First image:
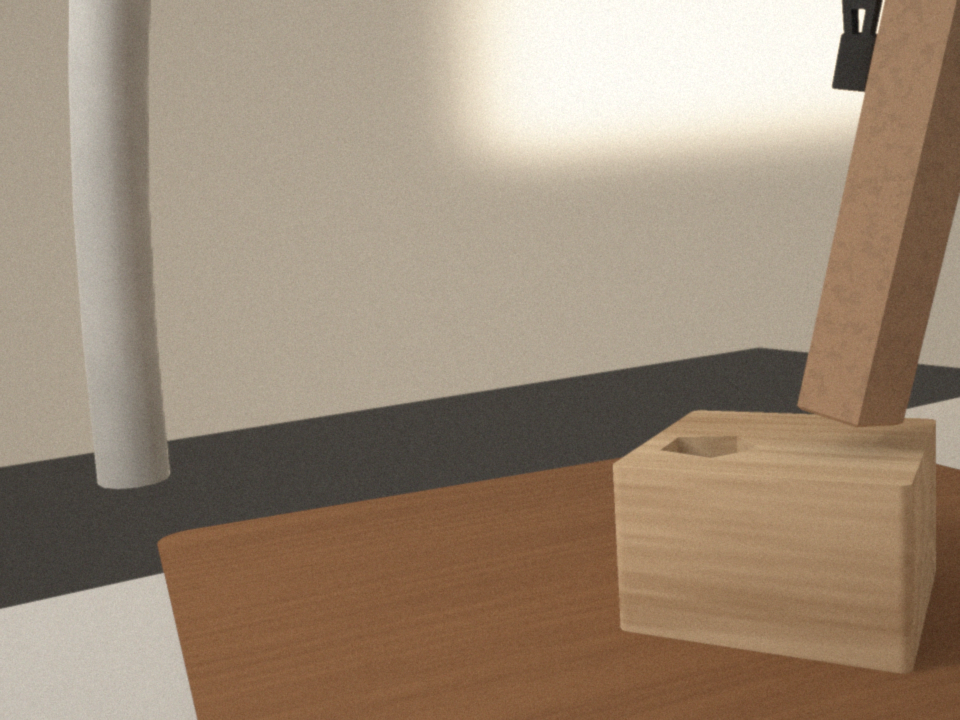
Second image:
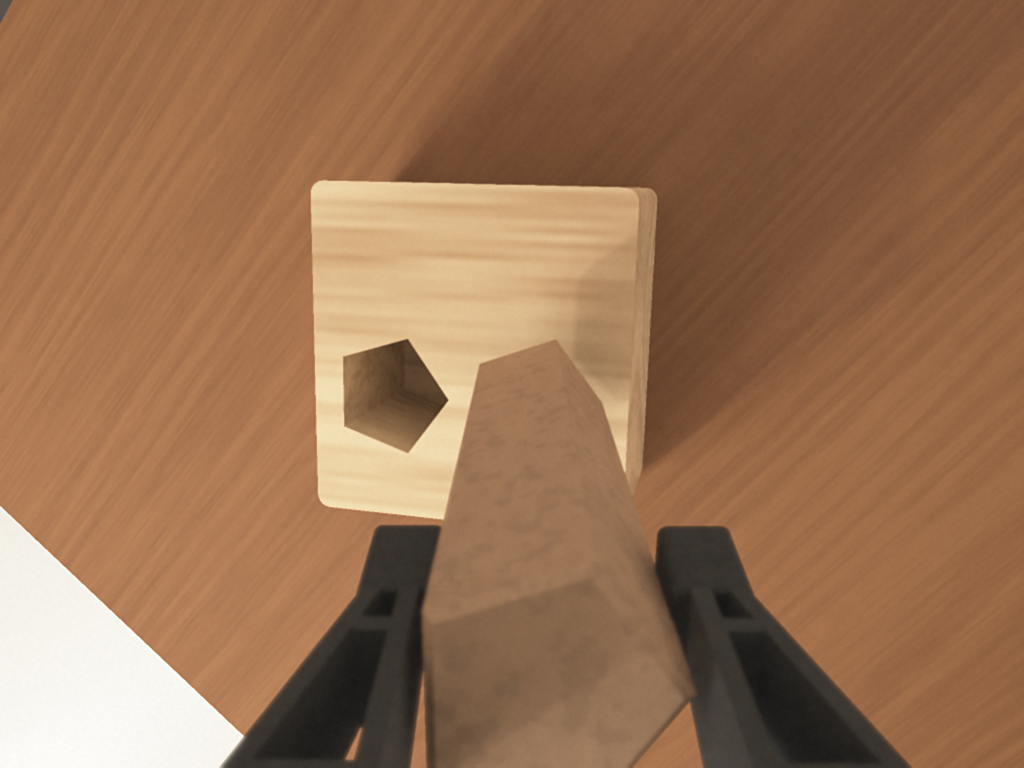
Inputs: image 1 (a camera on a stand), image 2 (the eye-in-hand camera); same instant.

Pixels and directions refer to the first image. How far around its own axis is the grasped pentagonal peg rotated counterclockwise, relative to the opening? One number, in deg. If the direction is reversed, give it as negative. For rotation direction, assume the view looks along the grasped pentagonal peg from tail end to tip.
1
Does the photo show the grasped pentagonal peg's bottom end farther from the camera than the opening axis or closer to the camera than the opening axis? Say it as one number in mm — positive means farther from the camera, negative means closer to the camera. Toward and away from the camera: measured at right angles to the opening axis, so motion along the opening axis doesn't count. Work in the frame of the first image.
-5
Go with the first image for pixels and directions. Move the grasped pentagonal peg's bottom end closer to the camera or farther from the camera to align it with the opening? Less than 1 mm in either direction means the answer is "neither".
farther
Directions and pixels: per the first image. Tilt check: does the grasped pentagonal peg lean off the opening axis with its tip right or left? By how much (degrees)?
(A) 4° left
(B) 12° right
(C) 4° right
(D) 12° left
D
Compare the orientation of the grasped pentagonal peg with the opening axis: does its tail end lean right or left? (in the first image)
right
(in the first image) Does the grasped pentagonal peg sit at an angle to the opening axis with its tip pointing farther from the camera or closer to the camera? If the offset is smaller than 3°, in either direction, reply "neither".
farther
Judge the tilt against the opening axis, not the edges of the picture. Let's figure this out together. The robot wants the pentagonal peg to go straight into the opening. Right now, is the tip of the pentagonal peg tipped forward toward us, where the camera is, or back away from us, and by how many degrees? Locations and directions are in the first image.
Back away from us, 4 degrees.
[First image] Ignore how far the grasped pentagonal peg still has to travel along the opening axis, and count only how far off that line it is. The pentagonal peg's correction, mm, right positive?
-43 mm
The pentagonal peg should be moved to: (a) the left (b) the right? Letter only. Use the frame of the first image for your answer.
a
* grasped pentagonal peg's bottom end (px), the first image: [845, 412]
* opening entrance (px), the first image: [708, 445]
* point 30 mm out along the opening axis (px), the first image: [705, 356]
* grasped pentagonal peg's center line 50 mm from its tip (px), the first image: [882, 255]
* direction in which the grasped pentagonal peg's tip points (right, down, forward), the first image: [-0.12, 0.96, 0.26]
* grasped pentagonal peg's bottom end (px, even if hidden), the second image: [534, 401]
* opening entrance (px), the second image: [389, 395]
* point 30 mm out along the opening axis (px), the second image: [344, 422]
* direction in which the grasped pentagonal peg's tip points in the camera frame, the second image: [0.01, -0.23, 0.97]
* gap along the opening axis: 12 mm
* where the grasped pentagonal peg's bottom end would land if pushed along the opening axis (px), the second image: [544, 391]
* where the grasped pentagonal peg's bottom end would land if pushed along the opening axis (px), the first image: [846, 449]
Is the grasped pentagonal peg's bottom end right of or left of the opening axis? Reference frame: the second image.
right
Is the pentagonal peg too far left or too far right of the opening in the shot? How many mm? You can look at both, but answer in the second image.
Right, 43 mm
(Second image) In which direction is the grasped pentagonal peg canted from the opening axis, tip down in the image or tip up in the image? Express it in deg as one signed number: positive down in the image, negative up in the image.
-1
